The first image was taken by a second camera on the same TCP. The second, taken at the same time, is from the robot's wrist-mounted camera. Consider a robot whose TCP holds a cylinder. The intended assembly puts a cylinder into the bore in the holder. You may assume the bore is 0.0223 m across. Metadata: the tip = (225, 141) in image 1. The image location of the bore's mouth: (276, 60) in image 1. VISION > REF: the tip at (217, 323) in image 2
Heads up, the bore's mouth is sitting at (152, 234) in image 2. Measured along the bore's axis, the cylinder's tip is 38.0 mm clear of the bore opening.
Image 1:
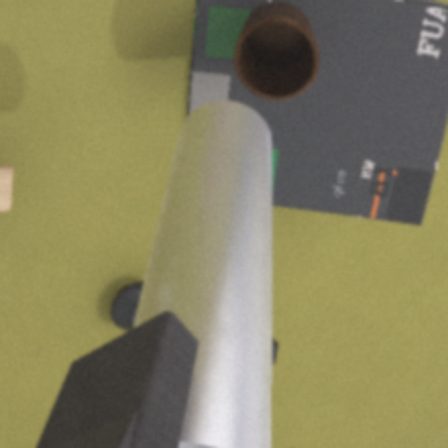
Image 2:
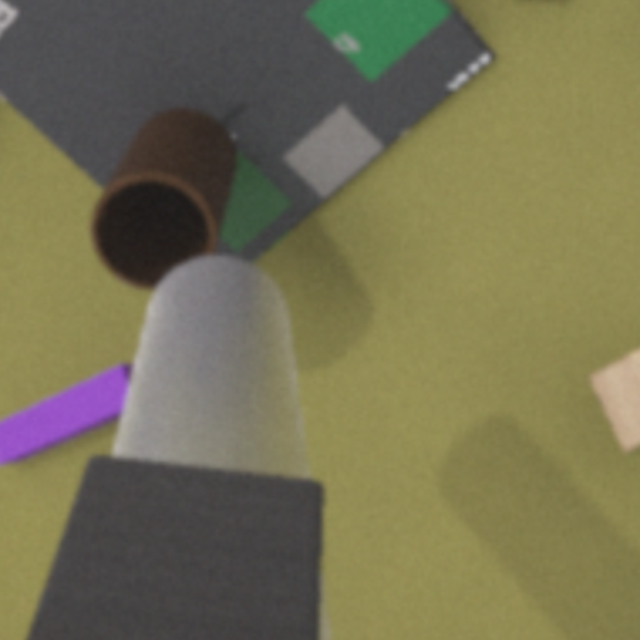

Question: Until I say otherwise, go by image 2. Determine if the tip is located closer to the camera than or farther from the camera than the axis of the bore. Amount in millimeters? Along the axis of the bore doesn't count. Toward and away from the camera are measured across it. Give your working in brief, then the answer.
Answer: Image 2: tip at (217, 323), bore at (152, 234)
Image 1: tip at (225, 141), bore at (276, 60)
Let g be the gap along the axis, d the offset away from image 2's camera, and s the offset to the right in image 2
s ≈ 15.3 mm
In image 2 it looks 9.0 mm out along the axis: 0.43 g + 0.9 d - 0.08 s = 9.0
In image 1 it looks 20.2 mm out along the axis: 0.21 g - 0.9 d + 0.39 s = 20.2
Solving: g = 38.2 mm, d = -6.9 mm
=> Closer, 6.9 mm
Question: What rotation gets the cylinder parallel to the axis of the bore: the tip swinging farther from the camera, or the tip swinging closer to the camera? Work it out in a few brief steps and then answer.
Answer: If it were straight, the cylinder would be seen about 29° from end-on
It's seen about 20° from end-on
Its rear end leans 29 - 20 = 9° closer to the camera, so its tip points farther from the camera
=> Closer
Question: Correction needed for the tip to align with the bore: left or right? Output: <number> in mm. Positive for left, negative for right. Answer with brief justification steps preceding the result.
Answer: Tip at (217, 323), bore at (152, 234)
Gap along the axis ≈ 38.0 mm
Pushed straight in, it lands at (239, 227)
Its miss has a component of 80.4 px right
Scale that way ≈ 5.24 px/mm
Offset = 80.4 / 5.24 = 15.3 mm
=> 15.3
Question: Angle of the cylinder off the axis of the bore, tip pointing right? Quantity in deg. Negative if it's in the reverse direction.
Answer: -2
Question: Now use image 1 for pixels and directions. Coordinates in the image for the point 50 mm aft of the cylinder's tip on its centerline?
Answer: (208, 285)
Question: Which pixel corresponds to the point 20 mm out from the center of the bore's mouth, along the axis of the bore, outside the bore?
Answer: (275, 76)
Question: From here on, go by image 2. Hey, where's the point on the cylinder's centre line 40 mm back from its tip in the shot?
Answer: (211, 438)
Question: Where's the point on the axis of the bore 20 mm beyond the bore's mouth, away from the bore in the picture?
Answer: (134, 280)
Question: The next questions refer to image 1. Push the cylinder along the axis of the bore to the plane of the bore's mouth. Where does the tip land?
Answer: (236, 98)
